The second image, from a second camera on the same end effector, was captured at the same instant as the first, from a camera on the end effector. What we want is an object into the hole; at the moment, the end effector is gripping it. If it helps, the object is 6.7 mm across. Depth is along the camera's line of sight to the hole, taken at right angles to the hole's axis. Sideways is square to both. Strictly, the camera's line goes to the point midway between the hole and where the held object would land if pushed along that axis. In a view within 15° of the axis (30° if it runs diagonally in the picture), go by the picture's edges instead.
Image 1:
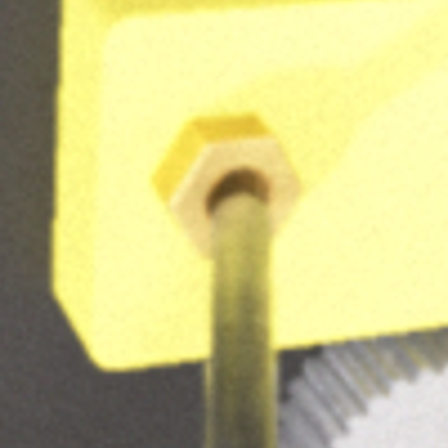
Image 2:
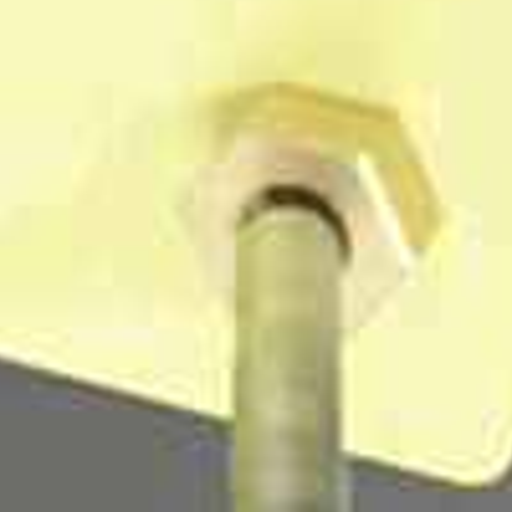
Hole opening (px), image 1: (239, 200)
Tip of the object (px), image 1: (241, 222)
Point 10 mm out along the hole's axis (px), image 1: (273, 241)
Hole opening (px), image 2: (291, 238)
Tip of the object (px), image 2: (287, 255)
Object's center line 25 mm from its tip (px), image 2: (287, 472)
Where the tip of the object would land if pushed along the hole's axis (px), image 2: (306, 230)
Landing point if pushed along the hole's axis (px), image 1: (230, 208)
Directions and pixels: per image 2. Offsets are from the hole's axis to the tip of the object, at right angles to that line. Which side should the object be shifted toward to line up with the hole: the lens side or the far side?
the far side
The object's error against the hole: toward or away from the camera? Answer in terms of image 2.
Toward
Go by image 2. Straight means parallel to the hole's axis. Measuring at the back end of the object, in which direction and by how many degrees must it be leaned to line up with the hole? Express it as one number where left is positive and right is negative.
+17°
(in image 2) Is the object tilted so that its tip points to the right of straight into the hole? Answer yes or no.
no
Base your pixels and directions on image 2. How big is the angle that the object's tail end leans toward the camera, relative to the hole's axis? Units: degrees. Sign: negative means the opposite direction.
12
